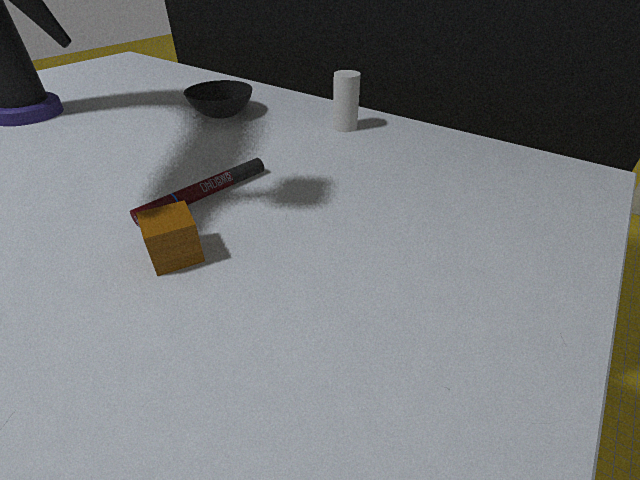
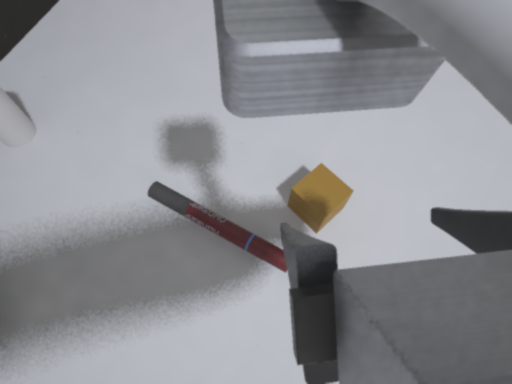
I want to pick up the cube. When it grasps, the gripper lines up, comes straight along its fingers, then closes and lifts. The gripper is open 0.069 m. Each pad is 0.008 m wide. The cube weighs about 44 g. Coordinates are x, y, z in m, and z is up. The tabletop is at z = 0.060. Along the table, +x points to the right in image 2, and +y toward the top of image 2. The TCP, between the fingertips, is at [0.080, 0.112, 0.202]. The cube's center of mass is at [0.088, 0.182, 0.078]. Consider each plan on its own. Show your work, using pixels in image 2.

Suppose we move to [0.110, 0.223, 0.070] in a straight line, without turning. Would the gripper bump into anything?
Path of the gripper's tip: [360, 222] to [337, 162]
Height above the table: 0.142 m to 0.010 m
After 0.147 m, a finger hits the cube at [302, 178].
Answer: Yes.

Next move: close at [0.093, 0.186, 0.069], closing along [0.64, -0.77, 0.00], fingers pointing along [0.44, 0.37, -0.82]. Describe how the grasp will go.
Open fingertips: [296, 173] and [350, 227]
Their height above the table: 0.009 m
Way in: clear.
The fingers overlap it by 0.037 m from their tips.
Width at the pads: 0.037 m
Once gripped, the pads press on it head-on.
Weight: about 44 g
Center of mass: [318, 198]
The pads can hold that.
Answer: It's held firmly, and lifts cleanly.

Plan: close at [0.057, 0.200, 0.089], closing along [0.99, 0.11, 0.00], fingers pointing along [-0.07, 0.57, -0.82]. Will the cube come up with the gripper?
Open fingertips: [244, 177] and [322, 170]
Their height above the table: 0.029 m
Way in: a finger hits the cube at [327, 175].
Answer: No

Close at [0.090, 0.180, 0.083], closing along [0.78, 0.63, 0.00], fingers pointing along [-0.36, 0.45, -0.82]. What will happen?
Open fingertips: [293, 222] and [351, 176]
Their height above the table: 0.023 m
Way in: clear.
The fingers overlap it by 0.020 m from their tips.
Width at the pads: 0.037 m
Once gripped, the pads press on it head-on.
Weight: about 44 g
Center of mass: [318, 198]
The pads can hold that.
Answer: It's held firmly, and lifts cleanly.

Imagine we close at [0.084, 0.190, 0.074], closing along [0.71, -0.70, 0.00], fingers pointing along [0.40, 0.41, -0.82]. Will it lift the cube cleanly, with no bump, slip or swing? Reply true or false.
Open fingertips: [284, 168] and [343, 218]
Their height above the table: 0.014 m
Way in: clear.
The fingers overlap it by 0.031 m from their tips.
Width at the pads: 0.036 m
Once gripped, the pads press on it head-on.
Weight: about 44 g
Center of mass: [318, 198]
The pads can hold that.
Answer: true

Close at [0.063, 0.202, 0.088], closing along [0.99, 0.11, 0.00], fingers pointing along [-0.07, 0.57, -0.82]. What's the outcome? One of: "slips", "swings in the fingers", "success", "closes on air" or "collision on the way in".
Open fingertips: [251, 177] and [329, 169]
Their height above the table: 0.028 m
Way in: a finger hits the cube at [335, 175].
Answer: collision on the way in

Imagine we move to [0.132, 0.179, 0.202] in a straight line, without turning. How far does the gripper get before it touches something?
Path of the gripper's tip: [360, 222] to [437, 110]
Height above the table: 0.142 m to 0.142 m
Nothing is in the way.
Answer: All the way

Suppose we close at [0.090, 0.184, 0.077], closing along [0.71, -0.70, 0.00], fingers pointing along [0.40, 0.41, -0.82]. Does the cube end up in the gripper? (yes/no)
Open fingertips: [291, 172] and [351, 222]
Their height above the table: 0.017 m
Way in: clear.
The fingers overlap it by 0.027 m from their tips.
Width at the pads: 0.037 m
Once gripped, the pads press on it head-on.
Weight: about 44 g
Center of mass: [318, 198]
The pads can hold that.
Answer: yes
